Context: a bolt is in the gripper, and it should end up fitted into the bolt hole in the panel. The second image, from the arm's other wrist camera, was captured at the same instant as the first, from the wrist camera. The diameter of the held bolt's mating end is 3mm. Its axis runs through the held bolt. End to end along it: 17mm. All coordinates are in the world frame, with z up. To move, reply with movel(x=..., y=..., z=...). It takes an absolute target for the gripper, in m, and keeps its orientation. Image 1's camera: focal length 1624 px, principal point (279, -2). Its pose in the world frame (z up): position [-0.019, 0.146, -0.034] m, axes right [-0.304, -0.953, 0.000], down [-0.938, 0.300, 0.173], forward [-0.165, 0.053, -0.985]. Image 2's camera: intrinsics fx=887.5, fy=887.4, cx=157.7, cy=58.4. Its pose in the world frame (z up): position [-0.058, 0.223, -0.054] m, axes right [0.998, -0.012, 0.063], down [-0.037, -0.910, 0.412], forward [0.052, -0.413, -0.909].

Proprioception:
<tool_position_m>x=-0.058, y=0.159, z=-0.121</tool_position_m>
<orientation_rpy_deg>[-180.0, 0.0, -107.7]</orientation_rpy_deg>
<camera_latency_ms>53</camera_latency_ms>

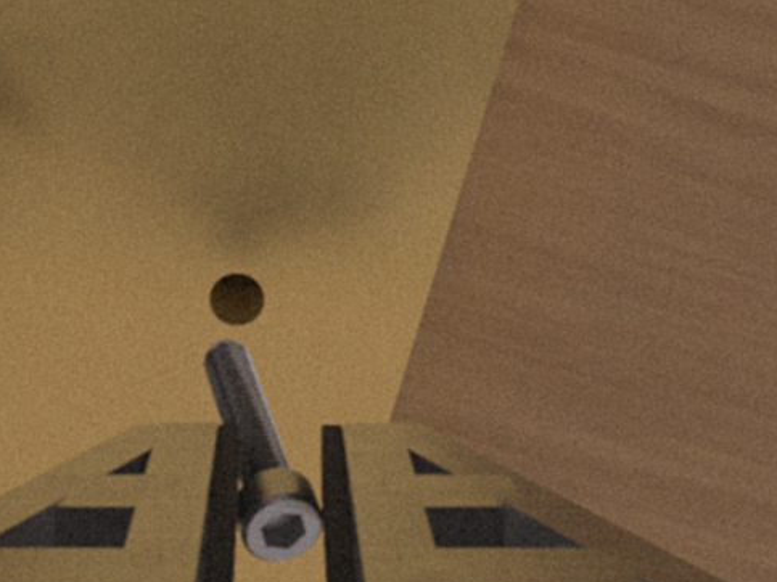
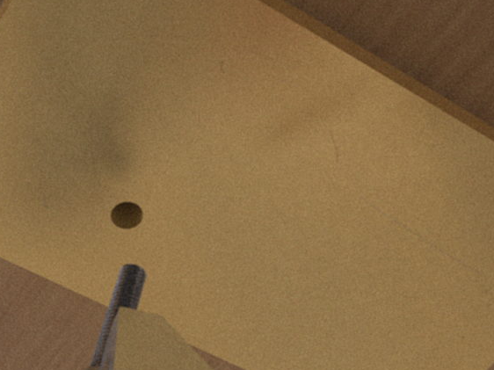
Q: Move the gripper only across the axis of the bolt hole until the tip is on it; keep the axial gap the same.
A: movel(x=-0.058, y=0.159, z=-0.121)
